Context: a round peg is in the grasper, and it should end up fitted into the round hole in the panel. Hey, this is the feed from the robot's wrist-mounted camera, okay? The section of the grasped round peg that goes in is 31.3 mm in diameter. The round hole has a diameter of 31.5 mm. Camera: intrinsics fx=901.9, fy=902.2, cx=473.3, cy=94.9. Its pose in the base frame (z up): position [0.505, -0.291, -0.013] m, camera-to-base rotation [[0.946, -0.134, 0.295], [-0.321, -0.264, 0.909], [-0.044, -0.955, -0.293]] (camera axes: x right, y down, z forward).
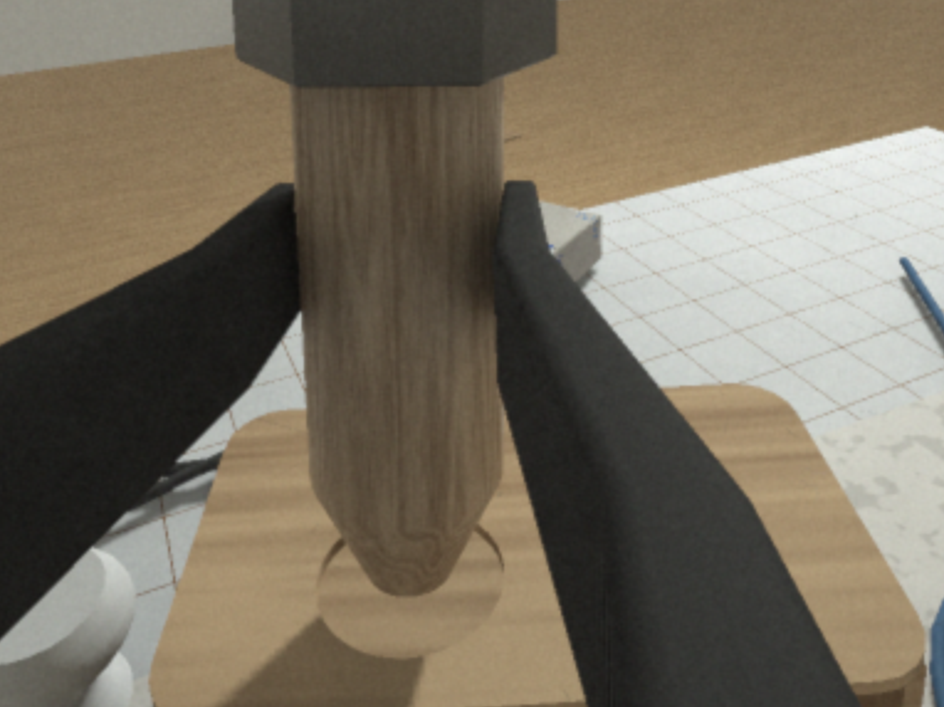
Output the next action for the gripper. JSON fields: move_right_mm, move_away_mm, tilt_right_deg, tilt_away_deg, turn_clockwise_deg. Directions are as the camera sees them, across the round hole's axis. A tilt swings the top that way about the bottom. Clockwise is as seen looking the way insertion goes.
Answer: {"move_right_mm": 0.0, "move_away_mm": 0.0, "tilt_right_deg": -3, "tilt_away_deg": -4, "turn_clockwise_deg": 0}
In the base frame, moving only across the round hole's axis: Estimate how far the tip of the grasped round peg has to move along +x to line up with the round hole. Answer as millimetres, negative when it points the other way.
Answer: 0.0
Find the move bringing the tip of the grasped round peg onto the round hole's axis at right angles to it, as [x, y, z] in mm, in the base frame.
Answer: [0.0, 0.0, 0.0]
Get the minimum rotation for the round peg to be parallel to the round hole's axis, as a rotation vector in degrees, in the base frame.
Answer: [4, -4, 0]
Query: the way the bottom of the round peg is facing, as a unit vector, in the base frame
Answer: [-0.06, -0.07, -1.00]
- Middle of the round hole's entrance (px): x=410, y=574
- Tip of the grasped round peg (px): x=409, y=564
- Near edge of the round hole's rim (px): x=417, y=657
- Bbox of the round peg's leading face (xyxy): [366, 535, 452, 597]
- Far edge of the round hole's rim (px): x=405, y=507
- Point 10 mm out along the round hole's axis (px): x=406, y=526
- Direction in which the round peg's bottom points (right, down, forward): [0.01, 0.98, 0.21]
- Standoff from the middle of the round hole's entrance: 2.0 mm
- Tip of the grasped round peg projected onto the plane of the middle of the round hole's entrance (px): x=410, y=574
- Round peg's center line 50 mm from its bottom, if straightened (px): x=388, y=298
